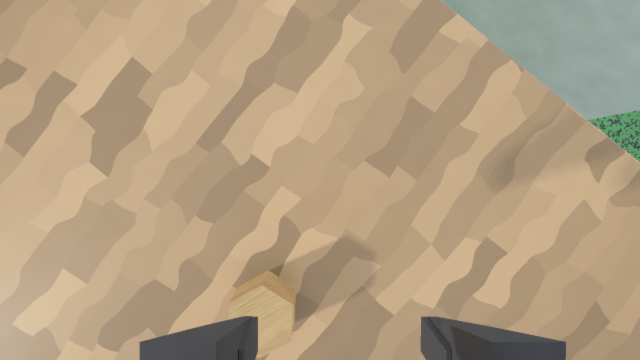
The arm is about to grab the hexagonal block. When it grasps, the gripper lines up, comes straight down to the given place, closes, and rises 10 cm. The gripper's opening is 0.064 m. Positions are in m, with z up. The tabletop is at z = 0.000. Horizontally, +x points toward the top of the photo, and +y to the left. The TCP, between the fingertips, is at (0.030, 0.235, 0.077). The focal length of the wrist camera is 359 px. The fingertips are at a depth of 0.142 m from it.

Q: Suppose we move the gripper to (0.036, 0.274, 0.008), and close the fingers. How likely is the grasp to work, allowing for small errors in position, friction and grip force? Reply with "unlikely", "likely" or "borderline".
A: borderline

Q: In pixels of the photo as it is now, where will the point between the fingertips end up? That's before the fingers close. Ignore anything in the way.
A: (264, 269)

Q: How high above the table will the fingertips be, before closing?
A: 0.008 m

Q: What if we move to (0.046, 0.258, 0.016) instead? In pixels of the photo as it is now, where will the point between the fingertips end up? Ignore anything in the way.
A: (290, 255)

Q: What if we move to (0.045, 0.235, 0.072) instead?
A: (338, 291)

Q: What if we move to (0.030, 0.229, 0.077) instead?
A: (354, 333)
